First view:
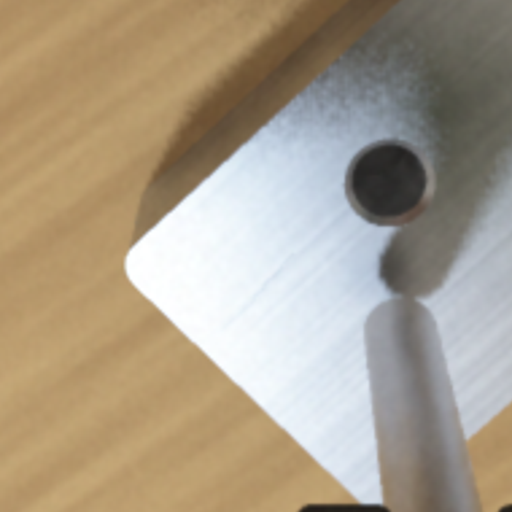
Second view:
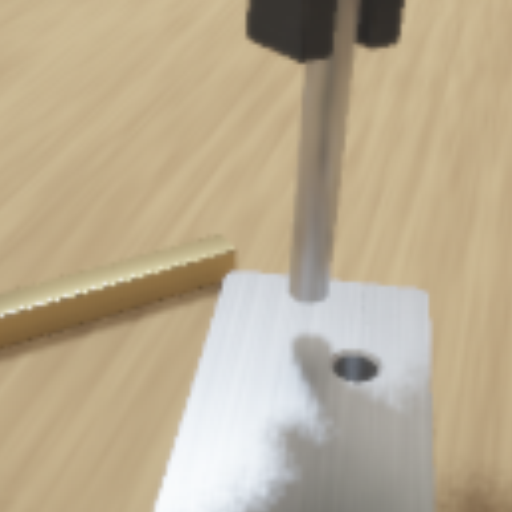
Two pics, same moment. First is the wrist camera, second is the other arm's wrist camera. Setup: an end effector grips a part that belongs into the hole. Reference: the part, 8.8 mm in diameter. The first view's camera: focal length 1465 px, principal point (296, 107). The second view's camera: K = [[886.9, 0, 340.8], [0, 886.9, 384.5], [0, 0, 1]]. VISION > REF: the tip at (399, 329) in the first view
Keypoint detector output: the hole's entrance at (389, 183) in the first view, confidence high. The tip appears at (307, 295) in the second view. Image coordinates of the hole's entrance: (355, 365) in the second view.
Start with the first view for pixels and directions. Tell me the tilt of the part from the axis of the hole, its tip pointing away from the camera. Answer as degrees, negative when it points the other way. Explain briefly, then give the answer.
Tip at (399, 329)
30 mm back along its center line: (420, 445)
If it were straight, that would be at (435, 440)
The difference has a component of 0.2 px farther from the camera
At about 9.39 px/mm, that's 0.2 / 9.39 = 0.0 mm
Its rear end leans asin(0.0 / 30) = 0° that way
So: 0
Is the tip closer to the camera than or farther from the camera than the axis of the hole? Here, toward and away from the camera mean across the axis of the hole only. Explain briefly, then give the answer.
The first view: tip at (399, 329), hole at (389, 183)
The second view: tip at (307, 295), hole at (355, 365)
Let g be the gap along the axis, d the offset away from the first view's camera, and s the offset to the right in the first view
s ≈ -4.7 mm
In the first view it looks 16.4 mm out along the axis: 0.29 g + 0.96 d + 0.04 s = 16.4
In the second view it looks 13.4 mm out along the axis: 0.79 g + 0.24 d - 0.57 s = 13.4
Solving: g = 9.2 mm, d = 14.5 mm
So: Farther
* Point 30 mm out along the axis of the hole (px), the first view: (421, 261)
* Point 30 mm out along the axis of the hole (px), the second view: (370, 239)
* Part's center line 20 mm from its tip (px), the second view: (315, 208)
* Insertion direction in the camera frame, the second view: [-0.08, 0.77, 0.64]
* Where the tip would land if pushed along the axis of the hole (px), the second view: (305, 330)
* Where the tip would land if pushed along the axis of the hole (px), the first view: (391, 302)
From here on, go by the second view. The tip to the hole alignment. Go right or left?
Right
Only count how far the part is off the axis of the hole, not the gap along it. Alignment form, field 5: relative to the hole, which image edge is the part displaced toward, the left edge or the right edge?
Left edge
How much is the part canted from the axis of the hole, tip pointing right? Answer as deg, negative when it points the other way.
-1
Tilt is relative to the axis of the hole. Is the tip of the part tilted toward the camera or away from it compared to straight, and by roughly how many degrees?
Toward the camera, 3°
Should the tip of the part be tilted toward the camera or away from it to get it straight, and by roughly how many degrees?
Away from the camera, 3°
